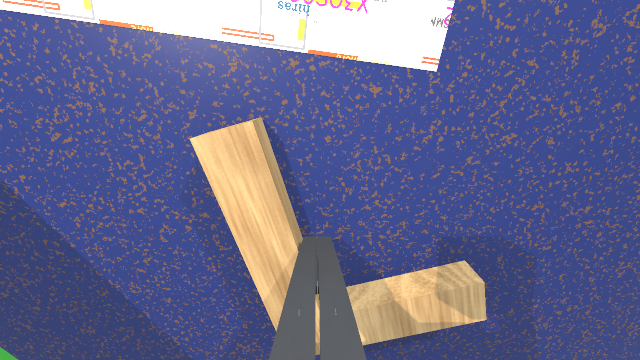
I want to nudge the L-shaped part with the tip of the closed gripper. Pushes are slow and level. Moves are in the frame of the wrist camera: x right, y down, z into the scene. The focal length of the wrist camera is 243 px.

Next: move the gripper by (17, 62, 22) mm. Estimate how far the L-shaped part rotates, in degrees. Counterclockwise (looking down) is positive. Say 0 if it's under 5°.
0
